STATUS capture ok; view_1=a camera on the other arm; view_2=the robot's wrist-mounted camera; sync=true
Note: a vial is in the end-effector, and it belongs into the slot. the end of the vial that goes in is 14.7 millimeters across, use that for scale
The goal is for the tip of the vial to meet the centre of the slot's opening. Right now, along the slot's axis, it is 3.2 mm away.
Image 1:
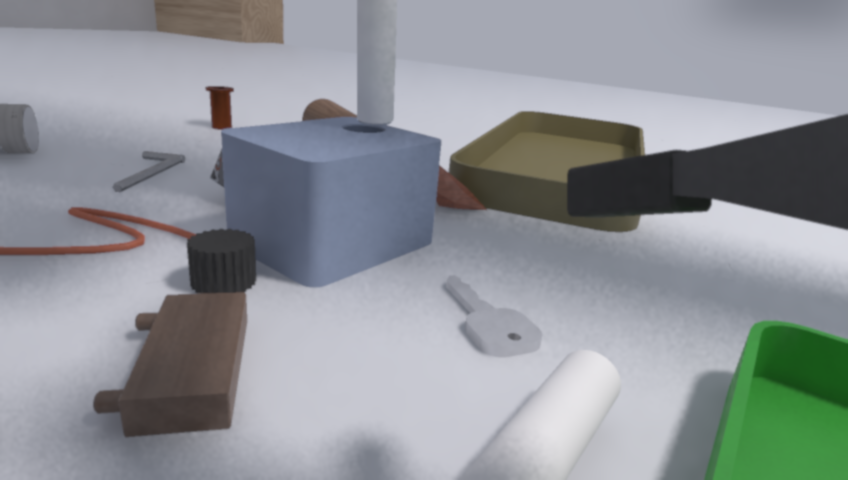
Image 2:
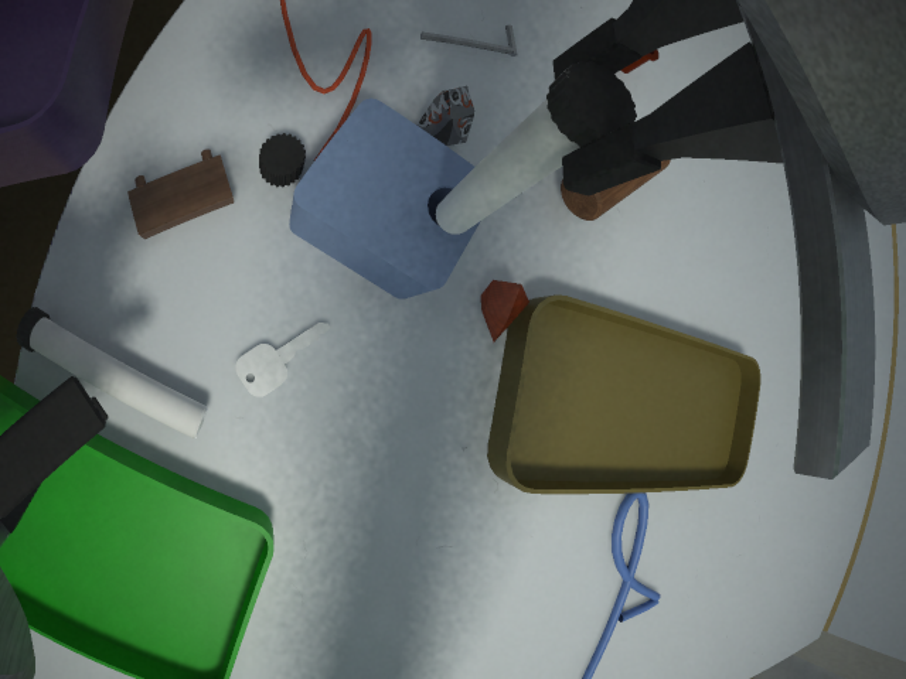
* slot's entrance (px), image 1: [363, 128]
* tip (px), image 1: [375, 121]
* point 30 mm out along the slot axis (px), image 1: [366, 49]
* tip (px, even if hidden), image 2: [453, 216]
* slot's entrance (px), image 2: [448, 207]
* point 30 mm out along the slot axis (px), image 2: [482, 183]
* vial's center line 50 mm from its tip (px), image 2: [510, 169]
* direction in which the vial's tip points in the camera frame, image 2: [-0.31, 0.00, 0.95]
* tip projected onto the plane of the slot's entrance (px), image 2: [450, 218]
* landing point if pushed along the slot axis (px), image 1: [374, 129]
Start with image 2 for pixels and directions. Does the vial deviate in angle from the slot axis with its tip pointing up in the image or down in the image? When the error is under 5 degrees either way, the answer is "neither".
neither
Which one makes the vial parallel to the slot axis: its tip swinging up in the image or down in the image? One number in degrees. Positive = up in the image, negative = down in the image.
1
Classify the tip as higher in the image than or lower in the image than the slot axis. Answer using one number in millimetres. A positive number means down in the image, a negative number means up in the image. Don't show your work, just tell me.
4.5
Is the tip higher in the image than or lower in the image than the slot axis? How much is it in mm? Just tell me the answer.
lower, 4.5 mm
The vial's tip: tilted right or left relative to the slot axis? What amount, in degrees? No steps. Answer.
right, 4 degrees
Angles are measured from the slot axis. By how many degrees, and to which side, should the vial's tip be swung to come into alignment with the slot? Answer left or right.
4 degrees, left
